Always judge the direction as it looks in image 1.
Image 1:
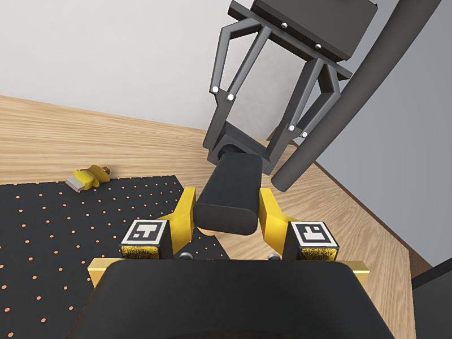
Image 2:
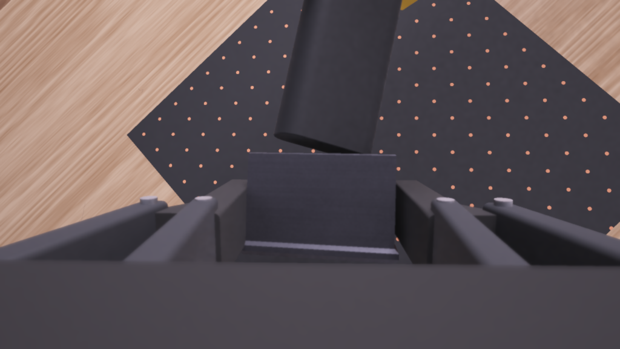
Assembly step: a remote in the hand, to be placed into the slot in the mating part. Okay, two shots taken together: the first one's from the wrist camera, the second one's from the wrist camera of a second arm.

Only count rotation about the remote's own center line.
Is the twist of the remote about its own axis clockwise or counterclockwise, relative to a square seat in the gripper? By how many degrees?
0 degrees
